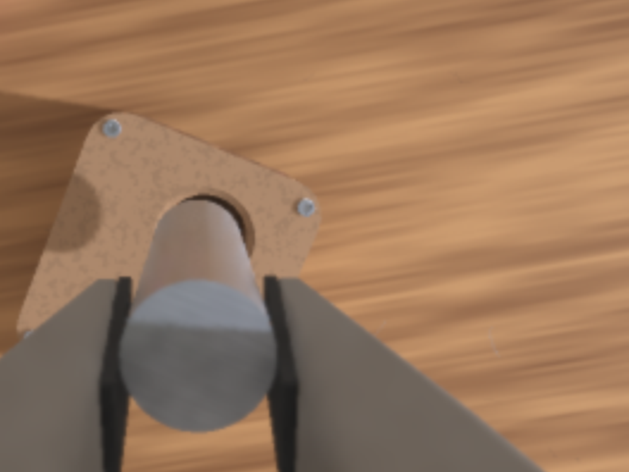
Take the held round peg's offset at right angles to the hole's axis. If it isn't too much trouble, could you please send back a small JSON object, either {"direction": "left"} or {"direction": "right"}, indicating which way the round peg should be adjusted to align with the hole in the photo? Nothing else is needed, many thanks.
{"direction": "right"}
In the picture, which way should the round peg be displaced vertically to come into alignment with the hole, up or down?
Down
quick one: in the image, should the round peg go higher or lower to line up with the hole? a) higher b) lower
b
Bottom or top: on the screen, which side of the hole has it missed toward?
top
